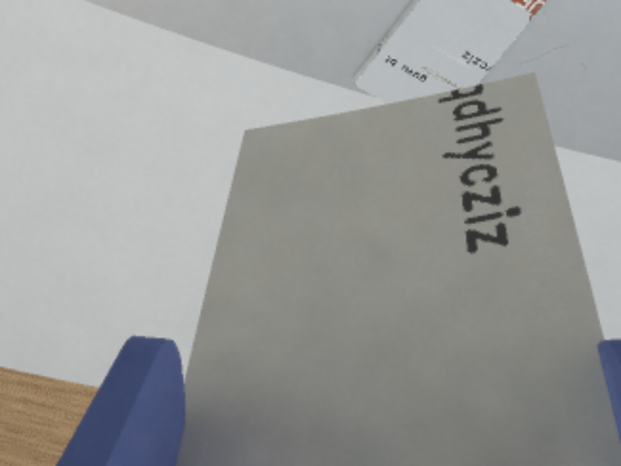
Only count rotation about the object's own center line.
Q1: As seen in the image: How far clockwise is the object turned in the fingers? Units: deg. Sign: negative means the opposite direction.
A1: -14
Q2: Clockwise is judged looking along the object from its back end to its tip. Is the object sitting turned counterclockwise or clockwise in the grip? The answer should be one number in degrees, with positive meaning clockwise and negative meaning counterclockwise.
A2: -14
